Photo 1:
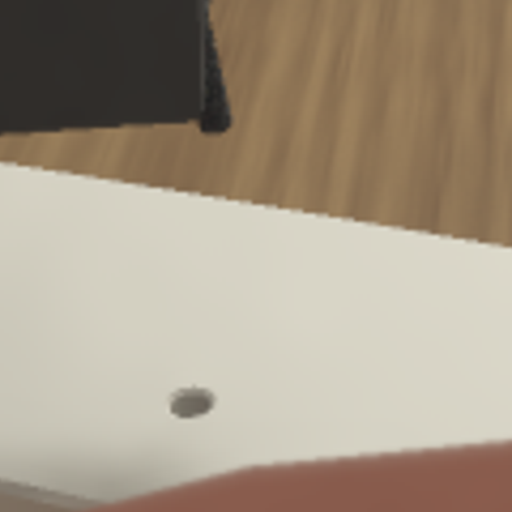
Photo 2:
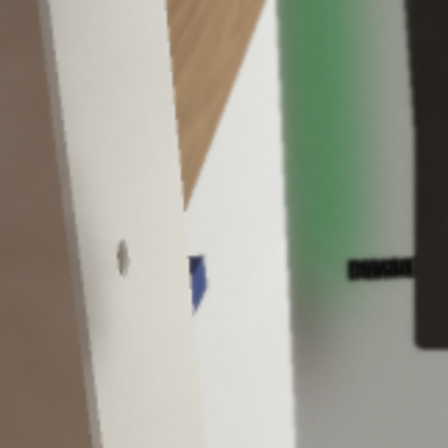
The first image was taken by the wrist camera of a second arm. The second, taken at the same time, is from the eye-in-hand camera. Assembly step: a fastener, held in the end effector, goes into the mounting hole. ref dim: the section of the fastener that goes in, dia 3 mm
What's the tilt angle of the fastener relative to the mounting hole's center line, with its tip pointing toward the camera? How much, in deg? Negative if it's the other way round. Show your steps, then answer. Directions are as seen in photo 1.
Tip at [216, 125]
10 mm back along its center line: [193, 28]
If it were straight, that would be at [209, 18]
The difference has a component of 6.5 px toward the camera
At about 5.03 px/mm, that's 6.5 / 5.03 = 1.3 mm
Its back end leans asin(1.3 / 10) = 7° that way, so its tip points away from the camera
=> -7
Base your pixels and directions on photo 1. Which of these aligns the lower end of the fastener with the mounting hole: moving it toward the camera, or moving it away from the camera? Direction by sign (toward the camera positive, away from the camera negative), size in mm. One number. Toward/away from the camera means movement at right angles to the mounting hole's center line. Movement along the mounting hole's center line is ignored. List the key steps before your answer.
Photo 1: tip at [216, 125], mounting hole at [190, 402]
Photo 2: tip at [348, 270], mounting hole at [123, 258]
Let g be the gap along the axis, d the offset away from photo 1's camera, and s the offset to the right in photo 1
s ≈ 4.3 mm
In photo 1 it looks 23.1 mm out along the axis: 0.82 g + 0.57 d - 0.01 s = 23.1
In photo 2 it looks 2.2 mm across the axis (down is positive): -0.64 d + 0.77 s = 2.2
Solving: g = 27.0 mm, d = 1.7 mm
=> 1.7
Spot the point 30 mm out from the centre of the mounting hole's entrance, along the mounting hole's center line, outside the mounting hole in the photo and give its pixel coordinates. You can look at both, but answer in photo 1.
[163, 108]
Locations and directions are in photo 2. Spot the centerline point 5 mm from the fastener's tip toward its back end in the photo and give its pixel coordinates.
[387, 268]
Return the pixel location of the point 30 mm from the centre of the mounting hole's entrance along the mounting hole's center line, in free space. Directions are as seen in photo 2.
[369, 251]
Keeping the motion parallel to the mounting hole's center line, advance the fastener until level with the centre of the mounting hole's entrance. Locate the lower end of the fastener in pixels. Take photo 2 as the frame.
[133, 276]
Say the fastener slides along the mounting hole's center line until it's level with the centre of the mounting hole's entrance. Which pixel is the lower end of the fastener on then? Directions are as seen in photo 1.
[236, 387]
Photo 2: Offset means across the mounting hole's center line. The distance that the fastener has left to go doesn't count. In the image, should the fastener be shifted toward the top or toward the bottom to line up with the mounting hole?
Toward the top
